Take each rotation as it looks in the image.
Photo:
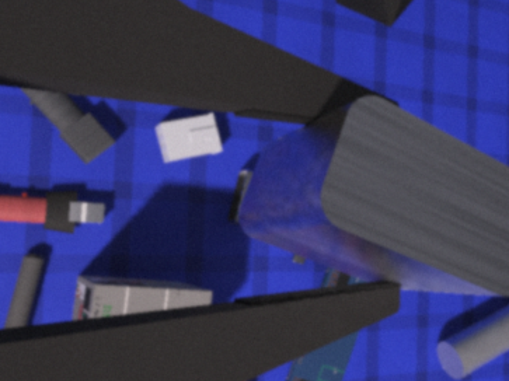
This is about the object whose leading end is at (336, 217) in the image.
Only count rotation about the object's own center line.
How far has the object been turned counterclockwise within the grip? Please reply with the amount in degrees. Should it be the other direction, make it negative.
-22
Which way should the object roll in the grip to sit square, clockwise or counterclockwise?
Counterclockwise
